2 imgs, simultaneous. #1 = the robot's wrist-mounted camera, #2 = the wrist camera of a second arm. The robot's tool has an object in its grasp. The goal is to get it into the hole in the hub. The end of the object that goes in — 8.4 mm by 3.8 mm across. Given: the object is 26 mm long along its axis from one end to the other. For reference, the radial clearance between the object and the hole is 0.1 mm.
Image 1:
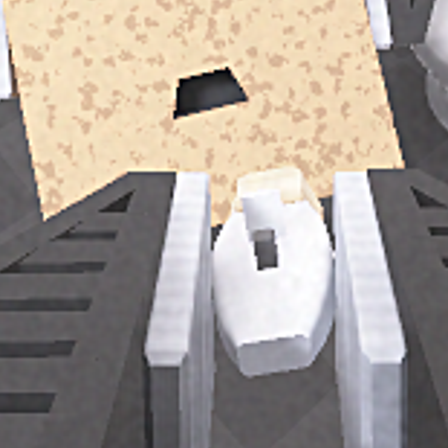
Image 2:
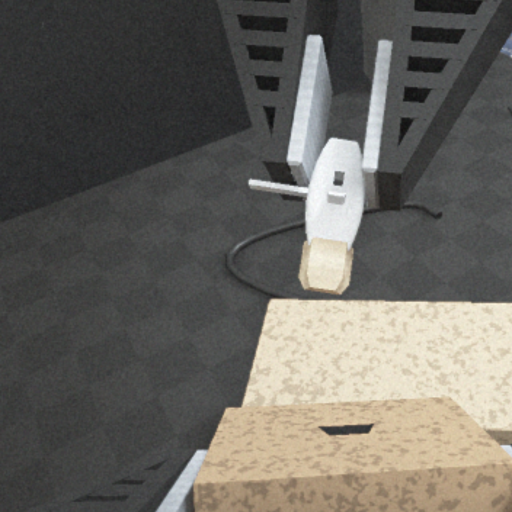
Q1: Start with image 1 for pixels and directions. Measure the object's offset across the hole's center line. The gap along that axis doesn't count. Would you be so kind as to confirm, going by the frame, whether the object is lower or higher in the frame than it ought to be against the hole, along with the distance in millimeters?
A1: Lower, 7.3 mm

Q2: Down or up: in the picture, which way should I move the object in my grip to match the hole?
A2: up

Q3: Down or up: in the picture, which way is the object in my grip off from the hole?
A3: down

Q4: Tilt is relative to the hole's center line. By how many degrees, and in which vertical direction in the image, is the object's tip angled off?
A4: 17° up

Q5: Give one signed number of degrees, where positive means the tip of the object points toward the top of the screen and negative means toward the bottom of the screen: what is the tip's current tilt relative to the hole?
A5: 17

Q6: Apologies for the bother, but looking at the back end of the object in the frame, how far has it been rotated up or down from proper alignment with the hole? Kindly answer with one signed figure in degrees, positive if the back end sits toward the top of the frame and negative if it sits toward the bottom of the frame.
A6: -17°

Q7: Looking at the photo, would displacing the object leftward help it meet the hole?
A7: Yes

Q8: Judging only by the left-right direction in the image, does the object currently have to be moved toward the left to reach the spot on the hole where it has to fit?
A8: Yes

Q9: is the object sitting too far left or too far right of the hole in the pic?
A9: too far right

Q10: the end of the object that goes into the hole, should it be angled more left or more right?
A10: left

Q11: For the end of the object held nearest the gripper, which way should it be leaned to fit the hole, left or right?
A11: right

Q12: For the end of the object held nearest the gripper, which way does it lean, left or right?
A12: left
